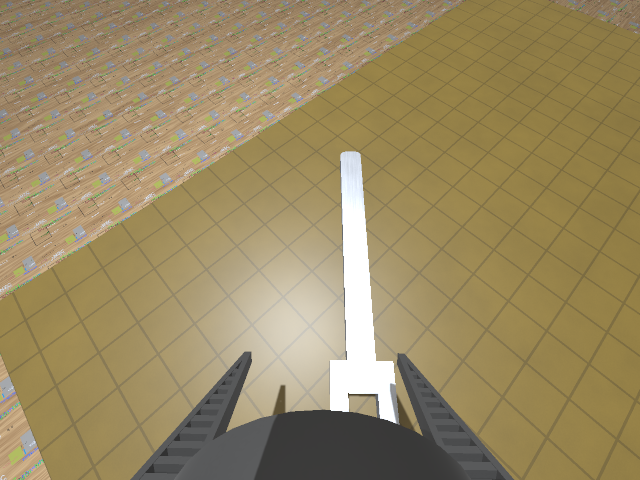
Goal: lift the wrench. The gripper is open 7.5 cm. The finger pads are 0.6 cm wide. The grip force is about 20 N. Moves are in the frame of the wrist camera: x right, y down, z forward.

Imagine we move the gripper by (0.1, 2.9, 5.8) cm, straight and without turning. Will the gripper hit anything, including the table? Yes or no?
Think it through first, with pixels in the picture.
Path of the gripper's tip: (324, 357) to (324, 364)
Height above the table: 8.9 cm to 2.3 cm
Nothing is in the way.
Answer: No

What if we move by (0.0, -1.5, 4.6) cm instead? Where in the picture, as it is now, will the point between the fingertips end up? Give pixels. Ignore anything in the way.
(323, 306)

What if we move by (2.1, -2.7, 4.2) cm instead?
(354, 290)
